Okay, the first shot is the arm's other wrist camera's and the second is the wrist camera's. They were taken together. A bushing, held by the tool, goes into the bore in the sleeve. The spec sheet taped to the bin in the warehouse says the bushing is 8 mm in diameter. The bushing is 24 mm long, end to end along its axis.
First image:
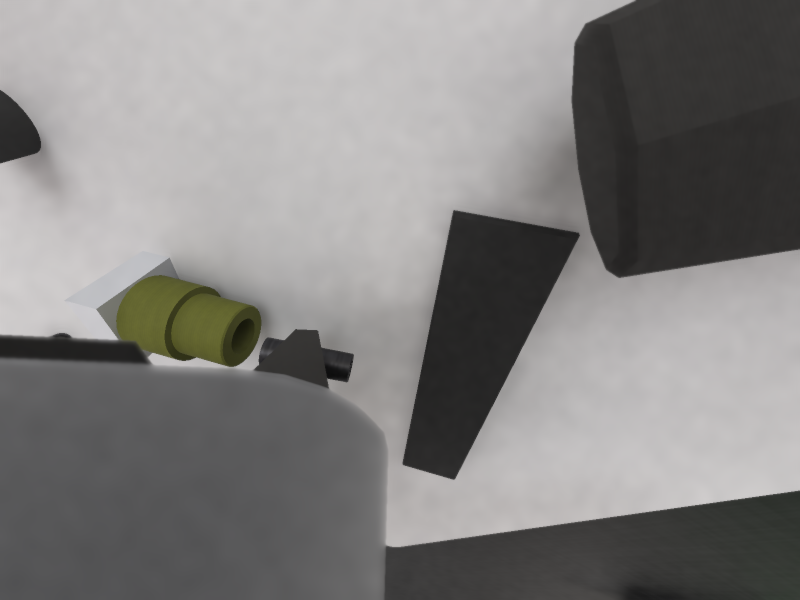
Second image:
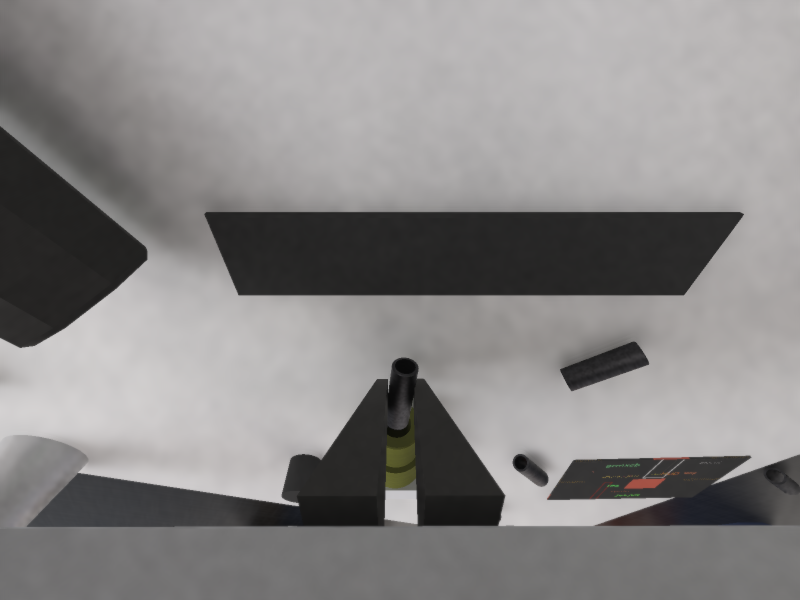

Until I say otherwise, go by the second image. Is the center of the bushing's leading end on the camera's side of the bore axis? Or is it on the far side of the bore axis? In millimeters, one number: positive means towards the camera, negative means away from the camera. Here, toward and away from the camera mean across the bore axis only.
3.0

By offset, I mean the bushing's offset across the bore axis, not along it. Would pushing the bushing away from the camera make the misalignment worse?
No

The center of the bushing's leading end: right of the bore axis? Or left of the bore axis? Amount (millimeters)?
0.0 mm

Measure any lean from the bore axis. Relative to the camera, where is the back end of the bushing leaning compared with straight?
Away from the camera

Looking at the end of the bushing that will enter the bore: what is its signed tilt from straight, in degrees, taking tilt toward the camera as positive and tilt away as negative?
8°

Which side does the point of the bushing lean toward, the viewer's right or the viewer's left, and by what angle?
The viewer's left, 4°

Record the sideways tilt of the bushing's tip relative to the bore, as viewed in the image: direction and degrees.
Left, 4°
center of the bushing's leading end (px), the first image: [265, 351]
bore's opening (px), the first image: [243, 336]
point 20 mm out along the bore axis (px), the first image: [309, 354]
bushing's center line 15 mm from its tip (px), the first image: [318, 361]
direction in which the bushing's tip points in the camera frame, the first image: [-0.98, -0.20, -0.05]
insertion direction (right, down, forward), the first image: [-0.97, -0.24, 0.11]
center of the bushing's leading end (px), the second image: [396, 419]
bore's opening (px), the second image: [396, 423]
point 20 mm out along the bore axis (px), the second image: [398, 391]
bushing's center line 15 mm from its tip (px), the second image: [401, 387]
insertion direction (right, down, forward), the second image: [-0.03, 0.76, 0.65]
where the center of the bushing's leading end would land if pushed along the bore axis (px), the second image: [396, 431]
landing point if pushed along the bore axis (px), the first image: [237, 343]
